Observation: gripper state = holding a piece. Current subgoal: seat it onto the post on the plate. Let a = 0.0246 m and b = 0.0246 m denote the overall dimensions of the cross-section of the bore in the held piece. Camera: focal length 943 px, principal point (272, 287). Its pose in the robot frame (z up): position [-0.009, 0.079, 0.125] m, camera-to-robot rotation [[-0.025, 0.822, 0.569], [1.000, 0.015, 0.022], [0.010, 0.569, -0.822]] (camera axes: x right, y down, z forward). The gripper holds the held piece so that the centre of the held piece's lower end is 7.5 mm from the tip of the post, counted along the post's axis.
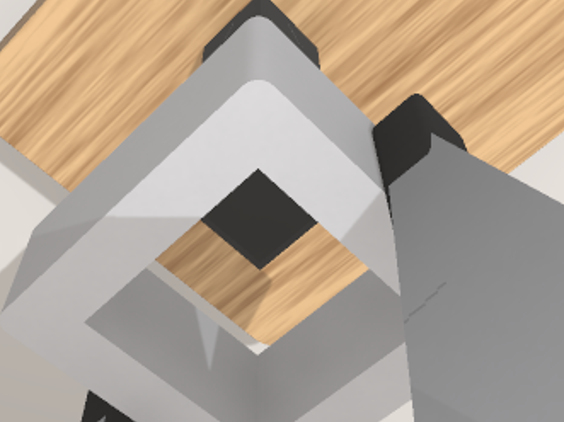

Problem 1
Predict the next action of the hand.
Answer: It's lined up and straight, so guide it straight on.

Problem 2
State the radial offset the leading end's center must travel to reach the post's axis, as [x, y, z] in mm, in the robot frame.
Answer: [1.0, 0.3, 0.0]

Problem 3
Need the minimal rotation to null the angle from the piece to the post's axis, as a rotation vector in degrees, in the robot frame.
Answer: [0, 0, 0]

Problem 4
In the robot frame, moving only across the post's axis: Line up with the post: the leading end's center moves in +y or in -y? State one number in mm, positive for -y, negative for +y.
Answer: -0.3

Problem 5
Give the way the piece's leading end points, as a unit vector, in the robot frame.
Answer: [0.00, 0.00, -1.00]
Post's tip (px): (260, 211)
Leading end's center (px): (258, 236)
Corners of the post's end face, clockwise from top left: (199, 211), (260, 156), (321, 212), (260, 262)
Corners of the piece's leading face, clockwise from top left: (25, 235), (258, 7), (488, 238), (257, 409)
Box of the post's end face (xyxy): [199, 156, 321, 262]
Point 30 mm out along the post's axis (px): (260, 369)
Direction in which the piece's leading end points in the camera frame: [-0.01, -0.57, 0.82]
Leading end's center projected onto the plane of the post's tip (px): (258, 204)
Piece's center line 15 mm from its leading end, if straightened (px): (257, 314)
